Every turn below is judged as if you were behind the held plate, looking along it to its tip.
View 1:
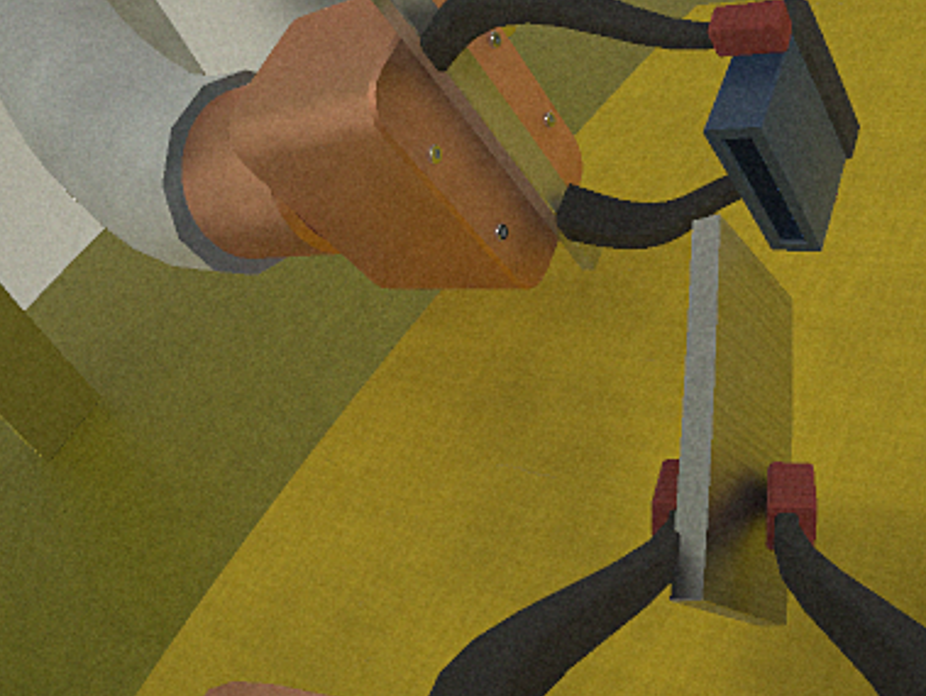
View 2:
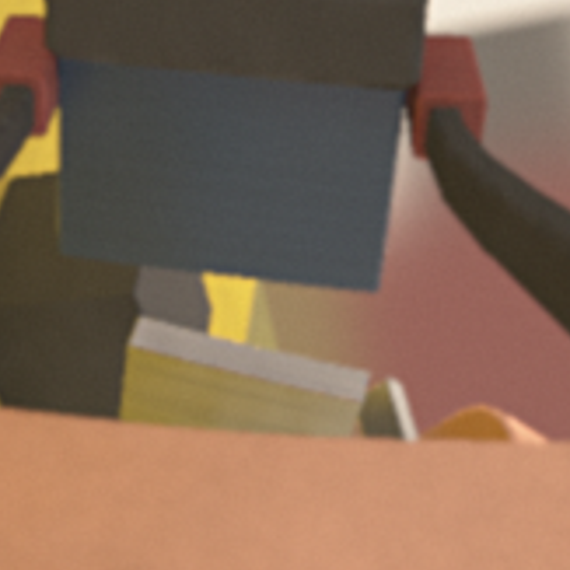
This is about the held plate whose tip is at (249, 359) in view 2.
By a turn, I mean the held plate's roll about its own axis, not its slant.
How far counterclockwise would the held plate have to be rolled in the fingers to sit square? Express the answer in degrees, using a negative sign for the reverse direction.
-24
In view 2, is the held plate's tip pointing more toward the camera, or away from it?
Toward
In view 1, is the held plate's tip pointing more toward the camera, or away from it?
Away
